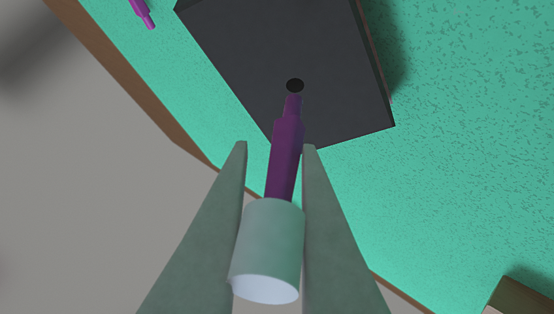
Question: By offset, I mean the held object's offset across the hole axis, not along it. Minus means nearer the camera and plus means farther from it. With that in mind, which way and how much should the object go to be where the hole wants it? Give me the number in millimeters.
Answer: +1.9 mm
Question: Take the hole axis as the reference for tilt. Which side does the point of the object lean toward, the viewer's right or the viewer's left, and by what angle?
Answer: The viewer's right, 6.2°
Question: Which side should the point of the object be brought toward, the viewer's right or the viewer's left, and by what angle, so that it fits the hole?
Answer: The viewer's left, 6.2°
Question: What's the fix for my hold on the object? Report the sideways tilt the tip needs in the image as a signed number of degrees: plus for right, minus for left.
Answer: -6.2°
